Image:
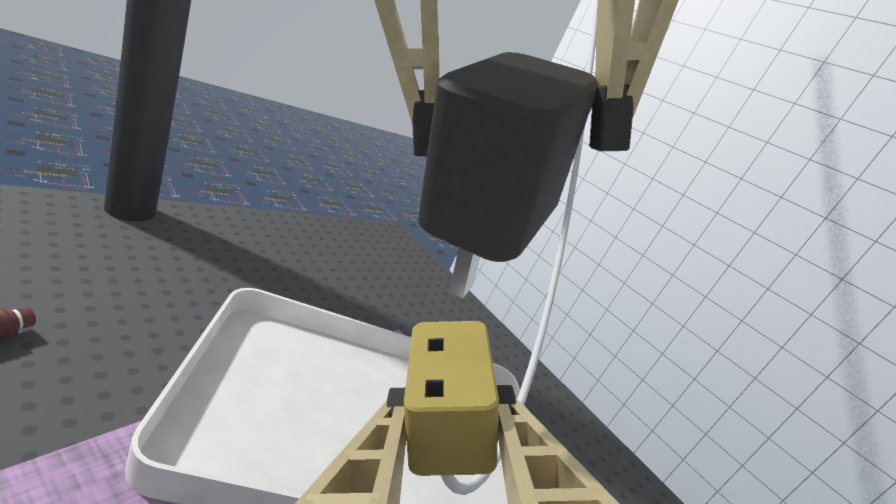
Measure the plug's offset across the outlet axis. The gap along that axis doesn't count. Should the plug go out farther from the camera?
No
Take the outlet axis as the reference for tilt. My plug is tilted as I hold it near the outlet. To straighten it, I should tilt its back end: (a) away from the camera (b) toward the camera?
a
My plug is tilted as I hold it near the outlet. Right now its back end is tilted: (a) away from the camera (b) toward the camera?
b
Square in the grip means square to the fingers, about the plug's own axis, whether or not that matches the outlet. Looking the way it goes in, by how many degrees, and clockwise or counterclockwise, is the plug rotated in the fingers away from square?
It's rotated 29° clockwise away from square.
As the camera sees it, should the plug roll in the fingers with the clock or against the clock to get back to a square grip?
against the clock
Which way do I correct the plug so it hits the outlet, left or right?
left
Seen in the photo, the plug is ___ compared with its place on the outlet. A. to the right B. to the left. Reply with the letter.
A
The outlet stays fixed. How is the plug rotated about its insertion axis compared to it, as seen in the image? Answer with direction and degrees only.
clockwise 28 degrees
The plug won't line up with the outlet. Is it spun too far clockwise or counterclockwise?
It's spun 28° too far clockwise.
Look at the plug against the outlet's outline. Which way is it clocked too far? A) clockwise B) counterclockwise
A
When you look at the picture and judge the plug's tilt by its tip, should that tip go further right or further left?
The tip should go further right.
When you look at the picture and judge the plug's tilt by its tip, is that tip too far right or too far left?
The tip is too far left.
